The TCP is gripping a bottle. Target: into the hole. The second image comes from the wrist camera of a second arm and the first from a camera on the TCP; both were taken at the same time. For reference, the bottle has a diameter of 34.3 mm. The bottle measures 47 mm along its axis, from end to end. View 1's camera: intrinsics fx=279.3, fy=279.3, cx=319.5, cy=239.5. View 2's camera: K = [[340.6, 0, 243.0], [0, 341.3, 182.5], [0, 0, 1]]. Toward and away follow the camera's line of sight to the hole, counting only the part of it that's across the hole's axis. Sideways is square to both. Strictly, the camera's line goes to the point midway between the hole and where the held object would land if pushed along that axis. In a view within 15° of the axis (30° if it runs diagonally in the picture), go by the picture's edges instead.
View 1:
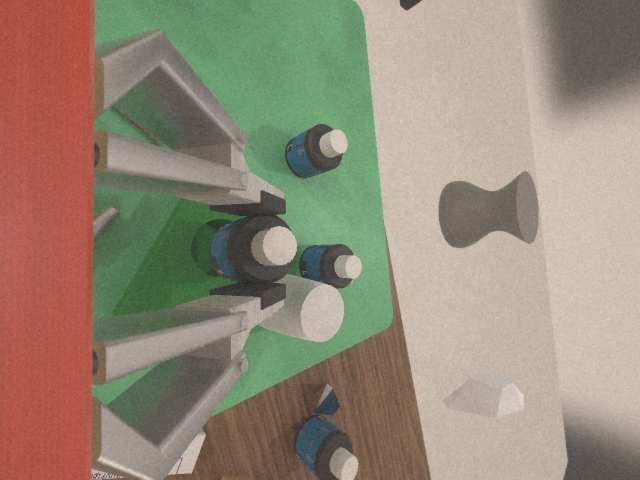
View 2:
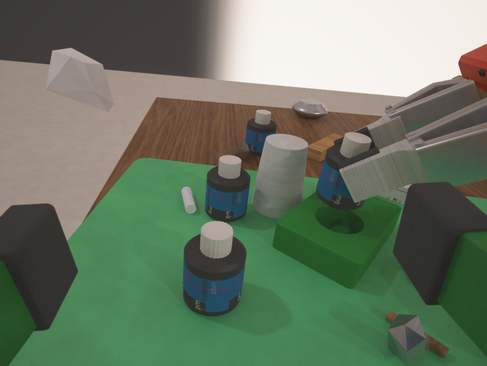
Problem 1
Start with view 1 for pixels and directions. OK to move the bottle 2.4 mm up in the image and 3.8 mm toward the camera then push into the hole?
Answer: Not yet. Tilt the bottle's rear end 3 degrees down in the image, pivoting on its leading end. Then make that move, and guide it straight in.
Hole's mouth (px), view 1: x=222, y=248
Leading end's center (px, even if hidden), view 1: x=239, y=251
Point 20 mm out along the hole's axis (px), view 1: x=235, y=247
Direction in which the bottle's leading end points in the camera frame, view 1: [-0.61, 0.09, 0.79]
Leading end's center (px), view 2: x=338, y=198
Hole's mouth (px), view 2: x=339, y=219
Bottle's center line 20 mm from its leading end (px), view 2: x=346, y=174
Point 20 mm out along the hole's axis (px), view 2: x=345, y=195
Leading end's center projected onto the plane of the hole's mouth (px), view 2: x=333, y=216
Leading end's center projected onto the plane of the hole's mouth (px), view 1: x=228, y=251
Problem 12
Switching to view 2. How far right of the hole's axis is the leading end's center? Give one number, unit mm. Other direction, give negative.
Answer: -4.2
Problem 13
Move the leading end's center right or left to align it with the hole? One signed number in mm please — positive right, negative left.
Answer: 4.2
